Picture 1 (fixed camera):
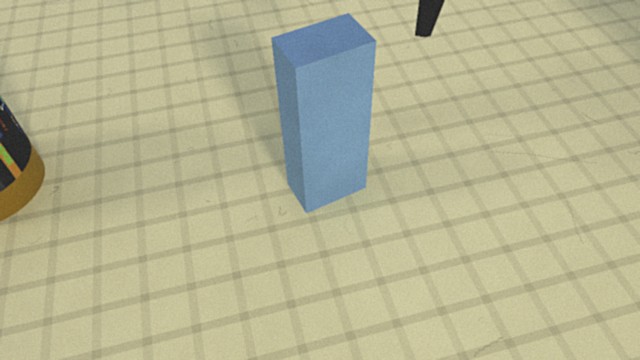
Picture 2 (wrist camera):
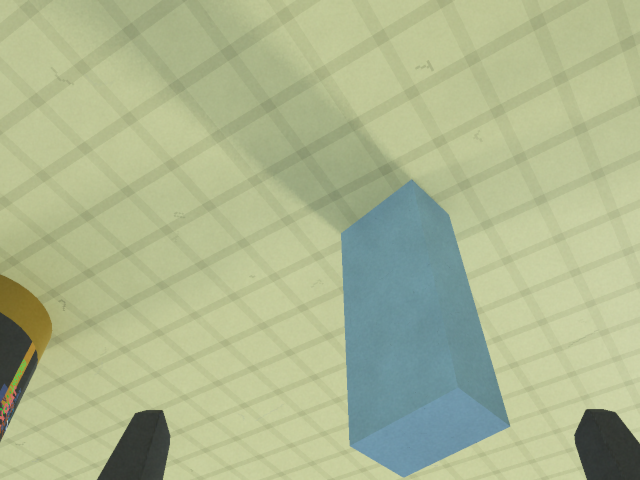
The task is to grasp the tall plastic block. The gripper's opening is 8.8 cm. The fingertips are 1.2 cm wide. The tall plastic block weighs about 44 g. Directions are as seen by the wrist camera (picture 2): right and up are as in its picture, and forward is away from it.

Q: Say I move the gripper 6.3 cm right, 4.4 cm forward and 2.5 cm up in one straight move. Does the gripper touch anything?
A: Yes

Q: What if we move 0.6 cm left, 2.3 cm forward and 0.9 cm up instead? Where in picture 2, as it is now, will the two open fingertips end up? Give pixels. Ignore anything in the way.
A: (168, 361) and (516, 360)

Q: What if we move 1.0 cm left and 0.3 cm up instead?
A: (118, 411) and (531, 410)

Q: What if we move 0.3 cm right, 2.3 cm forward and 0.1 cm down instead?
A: (201, 399) and (550, 398)

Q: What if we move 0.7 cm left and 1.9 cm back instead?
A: (97, 457) and (587, 456)
